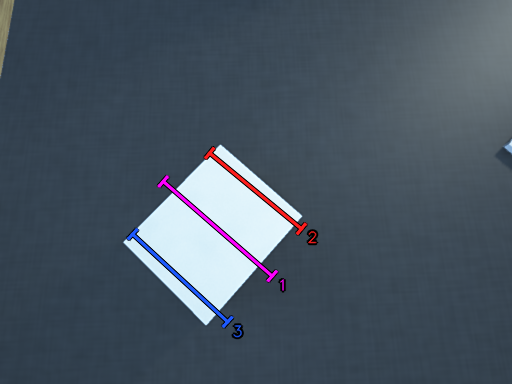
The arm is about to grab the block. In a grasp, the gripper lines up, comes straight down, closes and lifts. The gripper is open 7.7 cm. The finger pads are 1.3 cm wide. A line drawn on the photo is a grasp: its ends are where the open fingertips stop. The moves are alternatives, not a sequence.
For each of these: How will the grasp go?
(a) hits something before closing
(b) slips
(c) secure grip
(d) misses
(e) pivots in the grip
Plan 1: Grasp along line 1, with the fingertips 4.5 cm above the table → c
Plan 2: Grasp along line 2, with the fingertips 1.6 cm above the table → c
